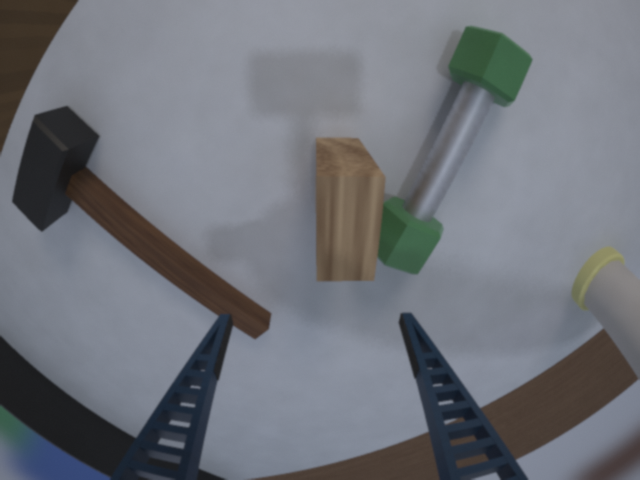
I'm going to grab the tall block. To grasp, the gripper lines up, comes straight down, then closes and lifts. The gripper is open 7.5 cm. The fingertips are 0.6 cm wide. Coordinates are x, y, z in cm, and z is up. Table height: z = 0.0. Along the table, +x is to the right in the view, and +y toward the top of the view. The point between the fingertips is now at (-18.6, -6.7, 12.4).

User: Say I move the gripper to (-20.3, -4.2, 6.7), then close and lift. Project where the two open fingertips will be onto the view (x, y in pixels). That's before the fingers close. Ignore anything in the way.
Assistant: (218, 214) and (351, 212)

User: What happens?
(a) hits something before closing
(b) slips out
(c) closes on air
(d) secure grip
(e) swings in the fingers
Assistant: a

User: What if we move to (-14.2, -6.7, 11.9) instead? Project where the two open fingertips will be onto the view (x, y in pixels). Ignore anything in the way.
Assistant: (329, 312) and (479, 304)

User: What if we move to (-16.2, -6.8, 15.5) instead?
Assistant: (277, 378) and (468, 366)

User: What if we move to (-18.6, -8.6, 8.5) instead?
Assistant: (251, 295) and (380, 294)

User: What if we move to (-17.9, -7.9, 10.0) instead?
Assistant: (256, 304) and (397, 302)
